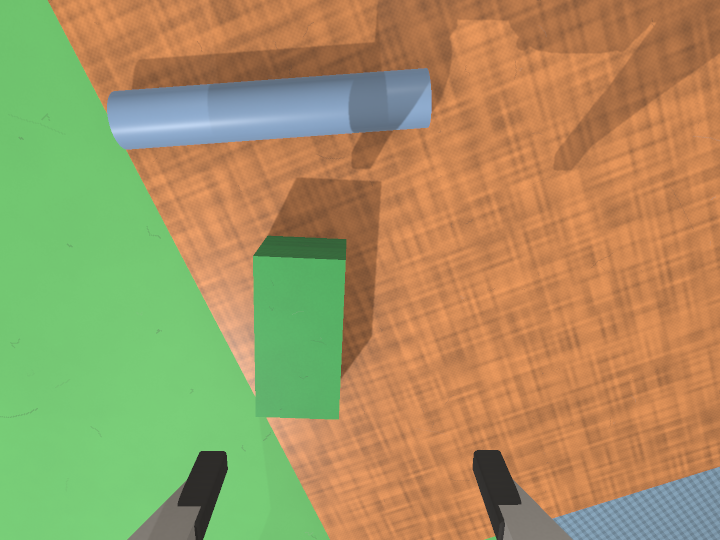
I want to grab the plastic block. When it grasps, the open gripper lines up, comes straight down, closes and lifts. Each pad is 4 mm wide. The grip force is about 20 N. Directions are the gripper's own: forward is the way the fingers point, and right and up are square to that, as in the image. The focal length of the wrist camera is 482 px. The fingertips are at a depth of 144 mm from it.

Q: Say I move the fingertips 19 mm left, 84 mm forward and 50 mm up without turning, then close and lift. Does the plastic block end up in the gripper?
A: No.
